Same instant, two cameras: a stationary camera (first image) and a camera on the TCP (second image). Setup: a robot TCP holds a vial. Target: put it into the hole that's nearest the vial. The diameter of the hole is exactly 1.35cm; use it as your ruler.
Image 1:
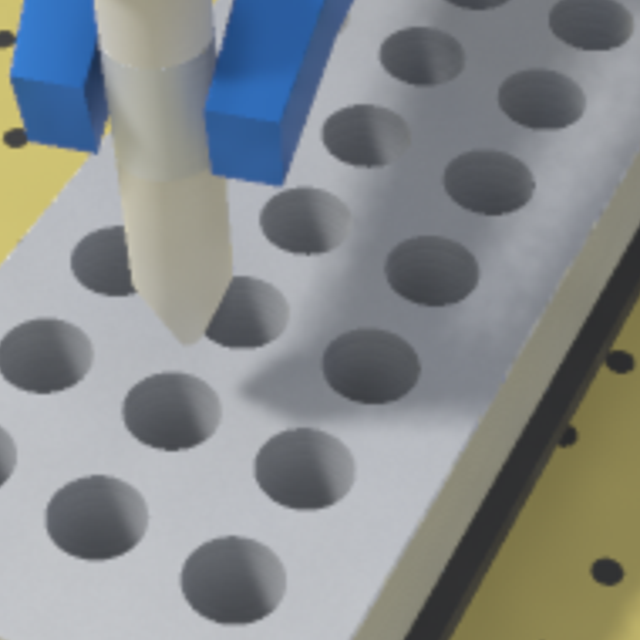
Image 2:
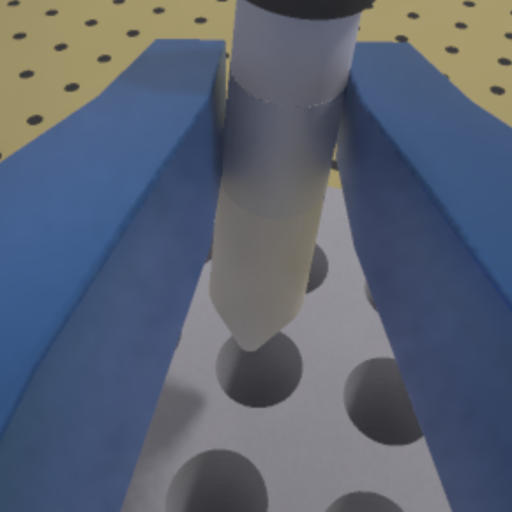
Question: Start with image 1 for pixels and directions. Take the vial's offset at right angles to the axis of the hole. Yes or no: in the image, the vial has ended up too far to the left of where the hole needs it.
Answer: No

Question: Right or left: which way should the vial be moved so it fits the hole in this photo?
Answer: left

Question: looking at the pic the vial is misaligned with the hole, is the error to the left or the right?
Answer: to the right

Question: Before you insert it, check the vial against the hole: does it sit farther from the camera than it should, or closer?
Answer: Farther

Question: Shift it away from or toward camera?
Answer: Toward

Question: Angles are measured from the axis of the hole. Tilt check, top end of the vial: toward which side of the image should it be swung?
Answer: Right

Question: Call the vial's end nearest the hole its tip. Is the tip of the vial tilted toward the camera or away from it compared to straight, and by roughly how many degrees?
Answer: Toward the camera, 4°
